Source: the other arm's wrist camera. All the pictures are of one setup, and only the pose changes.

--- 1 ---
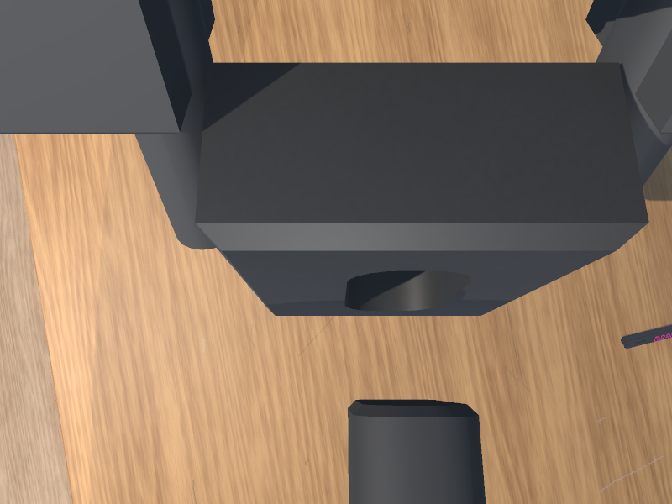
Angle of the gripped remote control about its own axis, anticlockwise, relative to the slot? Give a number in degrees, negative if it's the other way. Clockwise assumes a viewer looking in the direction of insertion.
0.0
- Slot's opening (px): (399, 295)
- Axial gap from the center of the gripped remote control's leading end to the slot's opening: 15.7 mm

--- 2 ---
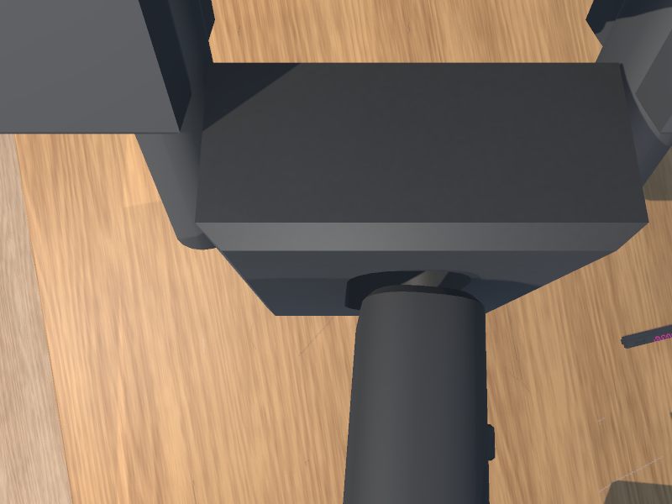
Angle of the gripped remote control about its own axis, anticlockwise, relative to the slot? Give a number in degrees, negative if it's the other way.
0.0
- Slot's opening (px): (399, 295)
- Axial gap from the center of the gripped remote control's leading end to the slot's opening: 3.1 mm

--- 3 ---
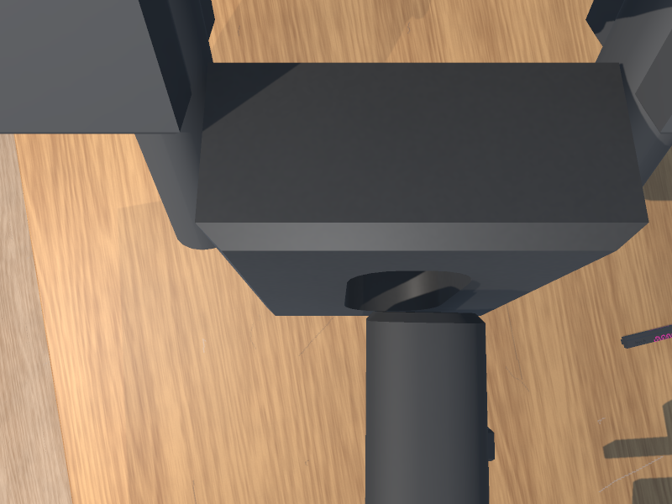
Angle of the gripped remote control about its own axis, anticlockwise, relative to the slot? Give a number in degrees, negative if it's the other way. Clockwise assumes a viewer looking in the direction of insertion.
+3.2
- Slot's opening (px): (399, 295)
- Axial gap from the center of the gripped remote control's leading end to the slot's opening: 2.4 mm

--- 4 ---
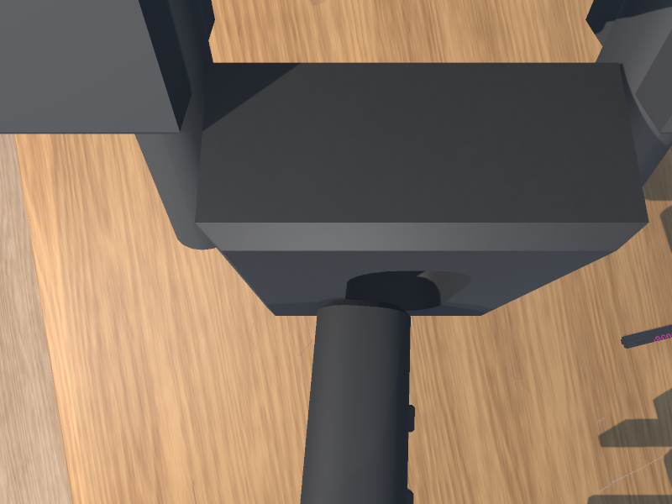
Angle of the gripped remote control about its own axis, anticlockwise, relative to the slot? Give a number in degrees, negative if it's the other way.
-0.2
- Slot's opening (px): (399, 295)
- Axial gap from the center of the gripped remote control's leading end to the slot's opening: 1.7 mm

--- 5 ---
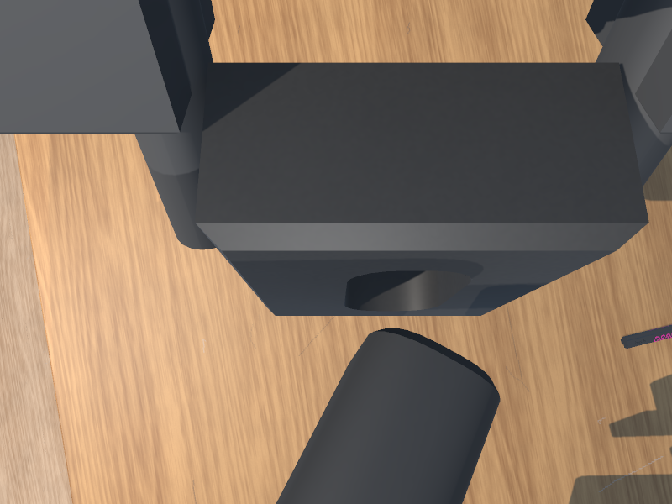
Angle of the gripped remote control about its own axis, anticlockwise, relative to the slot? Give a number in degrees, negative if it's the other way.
-3.4
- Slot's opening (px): (399, 295)
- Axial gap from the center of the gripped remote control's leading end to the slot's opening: 11.7 mm
